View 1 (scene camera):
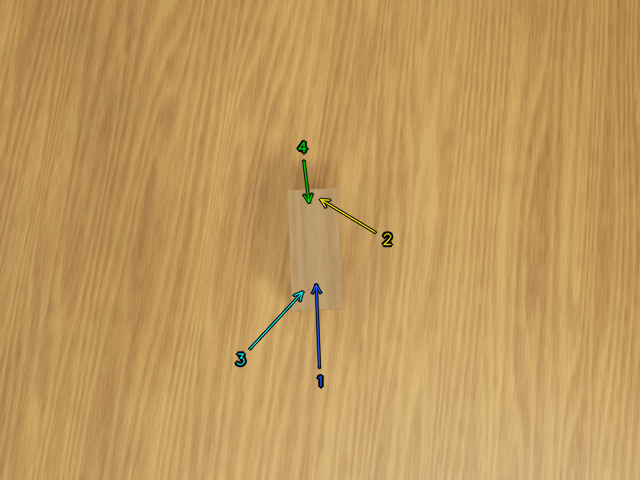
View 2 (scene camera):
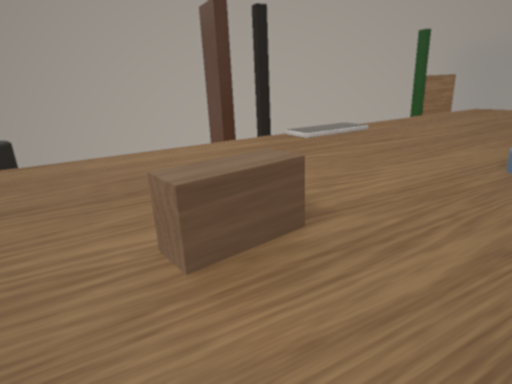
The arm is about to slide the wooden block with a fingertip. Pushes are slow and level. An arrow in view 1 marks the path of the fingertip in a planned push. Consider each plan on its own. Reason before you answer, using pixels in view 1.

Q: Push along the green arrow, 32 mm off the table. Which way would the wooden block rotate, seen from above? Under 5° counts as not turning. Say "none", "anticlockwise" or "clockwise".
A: Center of mass: (315, 252)
Path: (303, 160) to (309, 202)
The line of the push goes through the center of mass.
That leaves almost no lever to turn it.
Answer: none

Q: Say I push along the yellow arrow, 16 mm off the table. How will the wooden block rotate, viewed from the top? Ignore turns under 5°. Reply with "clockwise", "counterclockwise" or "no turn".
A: Center of mass: (315, 252)
Path: (375, 232) to (320, 199)
Looking along the push, its line passes 37 mm right of the center of mass.
Pushing on the right turns it counterclockwise.
Answer: counterclockwise
